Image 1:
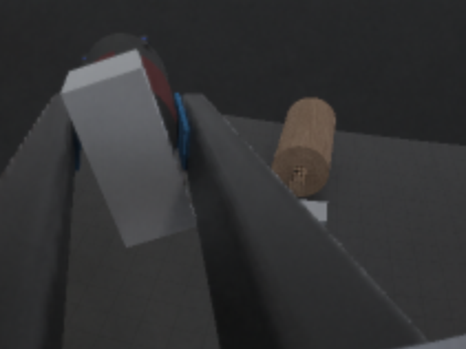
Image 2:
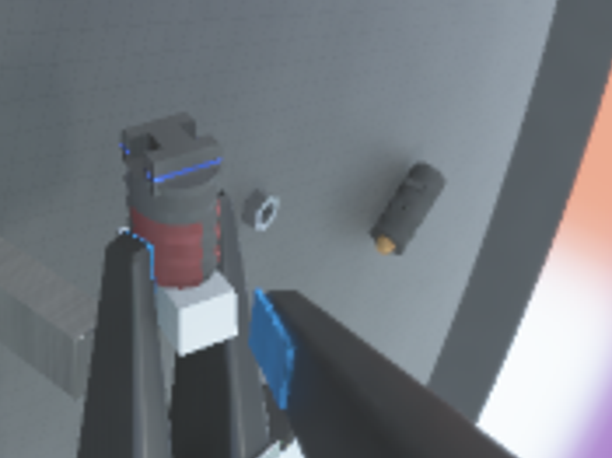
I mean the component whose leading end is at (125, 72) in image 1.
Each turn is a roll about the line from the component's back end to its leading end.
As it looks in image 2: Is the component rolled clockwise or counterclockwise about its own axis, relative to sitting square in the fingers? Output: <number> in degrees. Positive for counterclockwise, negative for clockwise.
-20

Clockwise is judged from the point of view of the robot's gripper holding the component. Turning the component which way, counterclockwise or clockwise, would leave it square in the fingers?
clockwise

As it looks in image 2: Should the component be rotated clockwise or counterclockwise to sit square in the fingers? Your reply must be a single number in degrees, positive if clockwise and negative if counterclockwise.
-20
